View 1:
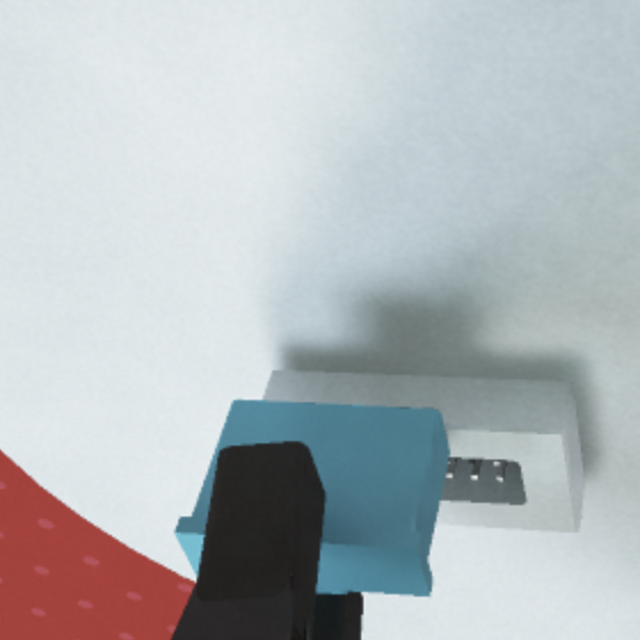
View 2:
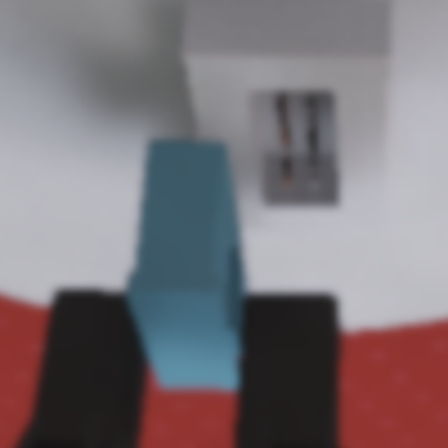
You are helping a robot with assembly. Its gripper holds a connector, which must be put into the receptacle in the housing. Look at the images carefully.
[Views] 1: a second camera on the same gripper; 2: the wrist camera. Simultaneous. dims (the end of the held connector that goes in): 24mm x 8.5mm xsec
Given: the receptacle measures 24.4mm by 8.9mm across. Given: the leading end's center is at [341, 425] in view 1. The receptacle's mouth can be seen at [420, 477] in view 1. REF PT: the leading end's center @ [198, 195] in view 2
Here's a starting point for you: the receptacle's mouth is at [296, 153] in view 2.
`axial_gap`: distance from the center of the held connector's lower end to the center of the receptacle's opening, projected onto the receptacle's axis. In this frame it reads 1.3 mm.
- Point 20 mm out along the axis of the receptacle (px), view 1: [386, 633]
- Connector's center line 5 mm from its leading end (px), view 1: [331, 462]
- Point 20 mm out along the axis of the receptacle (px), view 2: [289, 326]
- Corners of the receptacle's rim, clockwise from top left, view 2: [244, 89], [335, 89], [341, 209], [262, 208]
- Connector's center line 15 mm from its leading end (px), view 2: [188, 319]
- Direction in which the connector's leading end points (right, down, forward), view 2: [0.00, -0.80, 0.60]
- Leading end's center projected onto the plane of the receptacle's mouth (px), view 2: [199, 185]
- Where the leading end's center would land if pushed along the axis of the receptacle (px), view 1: [344, 416]
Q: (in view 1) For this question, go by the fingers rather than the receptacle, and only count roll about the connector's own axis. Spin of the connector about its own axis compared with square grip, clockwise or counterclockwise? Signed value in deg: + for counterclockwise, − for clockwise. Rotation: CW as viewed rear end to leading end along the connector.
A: 0
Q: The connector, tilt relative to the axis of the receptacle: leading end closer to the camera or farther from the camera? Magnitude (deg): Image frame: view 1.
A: 0 degrees
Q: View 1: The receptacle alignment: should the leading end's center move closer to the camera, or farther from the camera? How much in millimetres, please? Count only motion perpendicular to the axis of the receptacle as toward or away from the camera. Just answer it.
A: Farther, 8.3 mm
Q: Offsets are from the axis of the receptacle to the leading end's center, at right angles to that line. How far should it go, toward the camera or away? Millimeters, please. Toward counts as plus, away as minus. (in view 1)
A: -8.3 mm
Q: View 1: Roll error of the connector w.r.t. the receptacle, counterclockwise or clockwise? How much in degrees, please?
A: 0 degrees
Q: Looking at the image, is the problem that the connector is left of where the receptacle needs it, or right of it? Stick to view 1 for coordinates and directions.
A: It's left of it.
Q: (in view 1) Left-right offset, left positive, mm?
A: 10.2 mm
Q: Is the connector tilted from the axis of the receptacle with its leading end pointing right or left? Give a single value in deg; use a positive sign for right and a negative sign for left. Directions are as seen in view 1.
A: 0
